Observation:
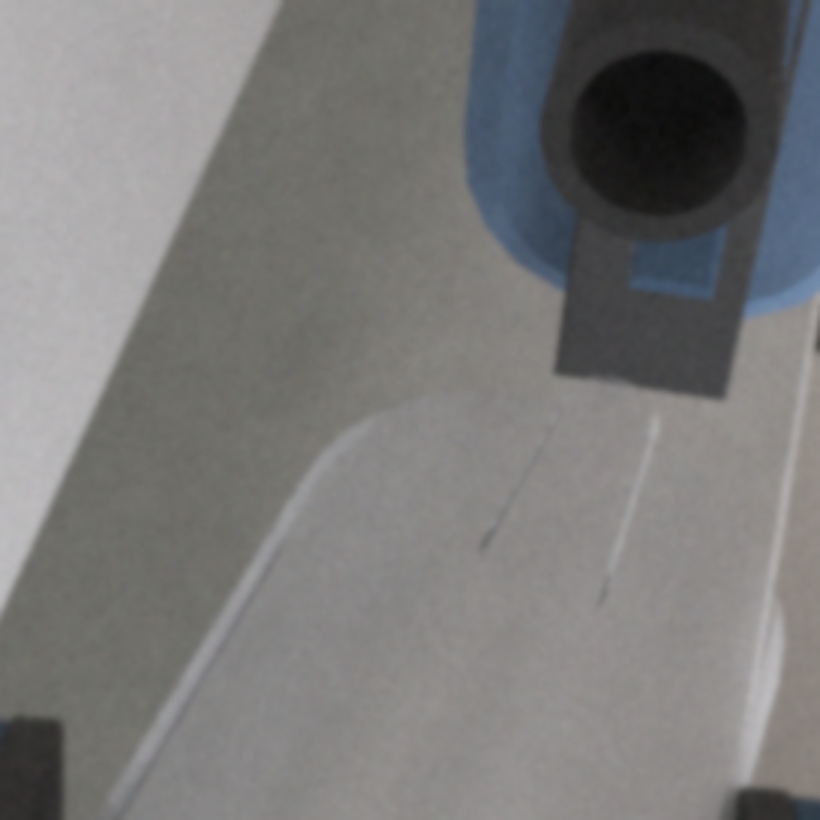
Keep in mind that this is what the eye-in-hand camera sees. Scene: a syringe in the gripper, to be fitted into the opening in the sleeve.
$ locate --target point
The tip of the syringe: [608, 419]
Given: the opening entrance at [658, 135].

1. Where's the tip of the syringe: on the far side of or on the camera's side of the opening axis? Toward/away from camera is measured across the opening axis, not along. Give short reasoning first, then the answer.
Tip at [608, 419], opening at [658, 135]
Gap along the axis ≈ 16.0 mm
Pushed straight in, it lands at [638, 252]
Its miss has a component of 118.2 px away from the camera
Scale that way ≈ 17.38 px/mm
Offset = 118.2 / 17.38 = 6.8 mm
=> Far side
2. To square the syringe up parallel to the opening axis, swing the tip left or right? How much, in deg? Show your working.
Tip at [608, 419]
20 mm back along its center line: [495, 680]
If it were straight, that would be at [561, 693]
The difference has a component of 67.4 px left
At about 24.39 px/mm, that's 67.4 / 24.39 = 2.8 mm
Its rear end leans asin(2.8 / 20) = 8° that way, so its tip points right
=> Left, 8°
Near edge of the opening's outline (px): [672, 50]
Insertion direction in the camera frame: [0.18, -0.67, 0.72]
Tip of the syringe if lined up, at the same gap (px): [630, 296]
